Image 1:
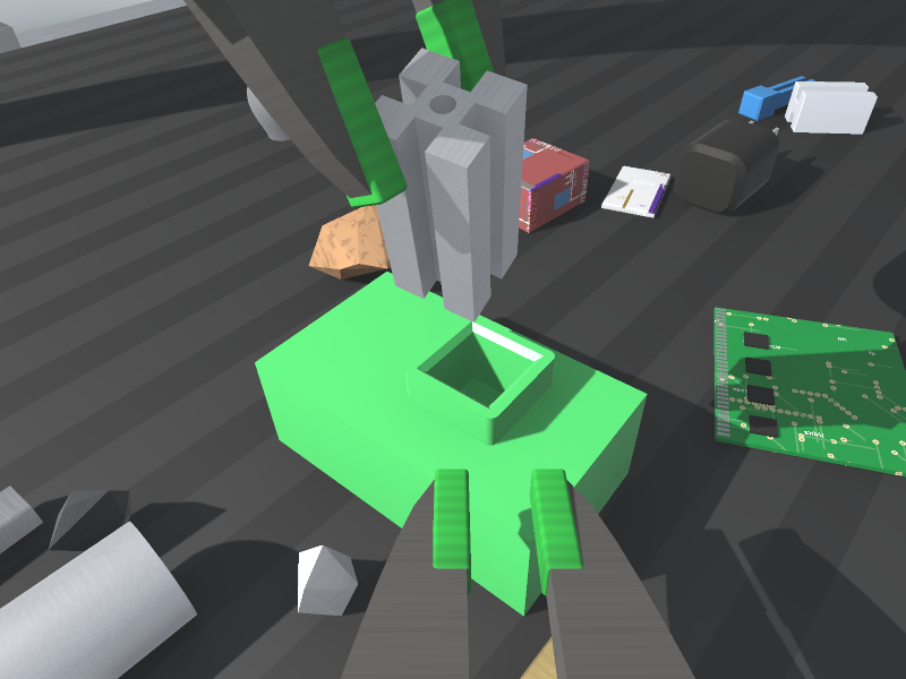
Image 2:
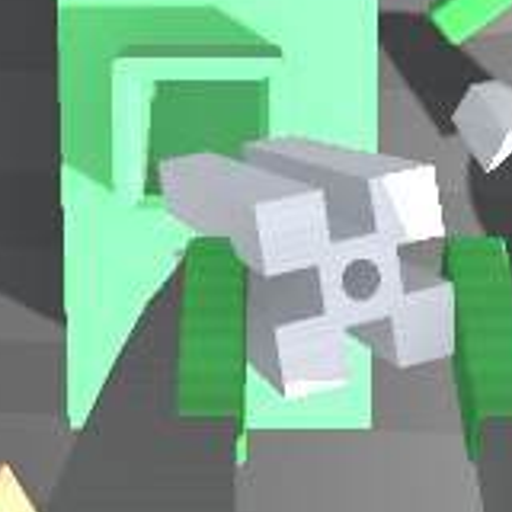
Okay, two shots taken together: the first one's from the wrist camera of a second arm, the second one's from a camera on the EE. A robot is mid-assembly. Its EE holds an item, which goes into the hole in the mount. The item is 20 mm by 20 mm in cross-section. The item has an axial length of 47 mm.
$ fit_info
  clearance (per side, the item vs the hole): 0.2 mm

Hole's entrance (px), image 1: (480, 362)
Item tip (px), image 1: (456, 270)
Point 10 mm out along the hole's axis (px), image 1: (480, 333)
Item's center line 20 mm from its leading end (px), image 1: (452, 213)
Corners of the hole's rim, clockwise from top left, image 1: (425, 367), (473, 326), (534, 356), (488, 401)
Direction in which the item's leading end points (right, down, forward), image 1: [0.05, 0.47, 0.88]
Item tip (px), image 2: (237, 217)
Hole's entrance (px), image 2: (199, 141)
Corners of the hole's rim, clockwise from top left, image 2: (138, 83), (259, 83), (259, 199), (141, 199)
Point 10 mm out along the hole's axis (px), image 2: (196, 159)
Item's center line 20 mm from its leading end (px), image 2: (280, 239)
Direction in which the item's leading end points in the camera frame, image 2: [-0.29, 0.04, 0.96]
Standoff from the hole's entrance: 33 mm
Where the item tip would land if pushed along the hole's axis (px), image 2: (241, 149)
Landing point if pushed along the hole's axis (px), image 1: (459, 374)
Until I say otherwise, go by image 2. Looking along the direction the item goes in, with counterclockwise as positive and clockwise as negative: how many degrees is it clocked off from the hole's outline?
8°
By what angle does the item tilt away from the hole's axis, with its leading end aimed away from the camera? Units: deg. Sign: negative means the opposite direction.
14
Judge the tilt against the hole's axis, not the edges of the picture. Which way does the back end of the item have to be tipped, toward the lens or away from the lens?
Away from the lens
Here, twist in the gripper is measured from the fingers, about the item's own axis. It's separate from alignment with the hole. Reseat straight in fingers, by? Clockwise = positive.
+10°
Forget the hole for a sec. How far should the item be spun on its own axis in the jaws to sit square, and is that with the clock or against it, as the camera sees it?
10 degrees with the clock
